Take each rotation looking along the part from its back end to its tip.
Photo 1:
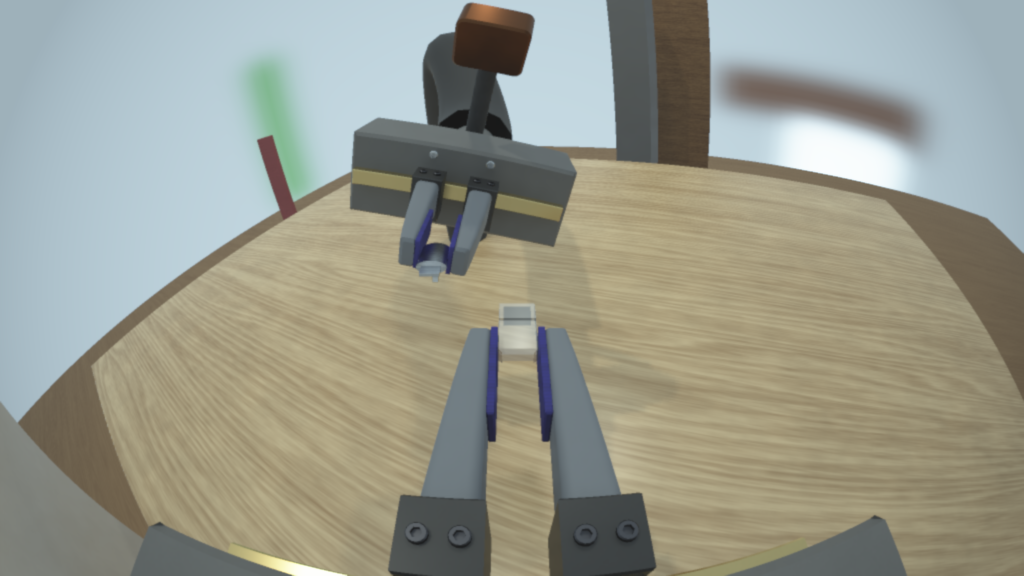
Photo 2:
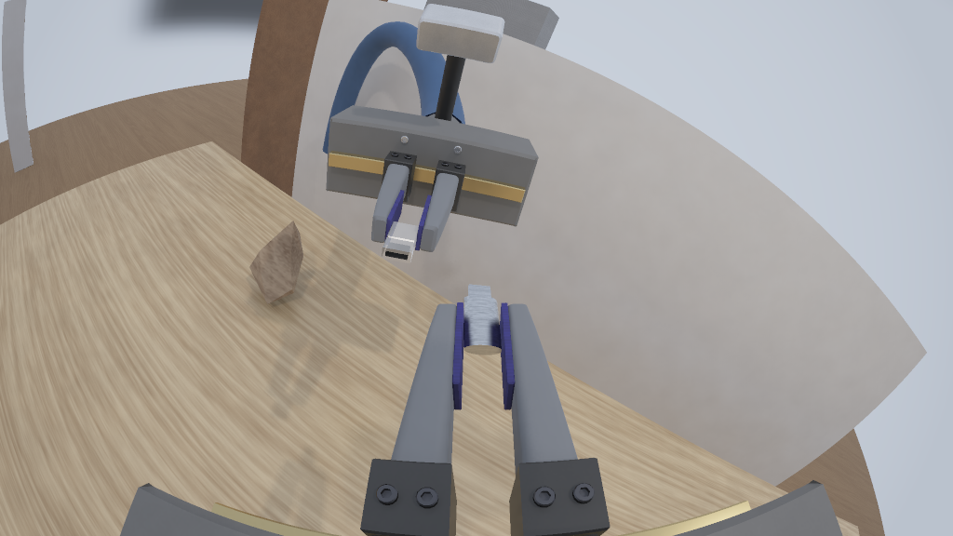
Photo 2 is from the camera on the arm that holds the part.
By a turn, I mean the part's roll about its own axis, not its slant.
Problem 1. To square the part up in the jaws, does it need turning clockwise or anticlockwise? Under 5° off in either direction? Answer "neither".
Anticlockwise
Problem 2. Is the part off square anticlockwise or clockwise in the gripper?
Clockwise
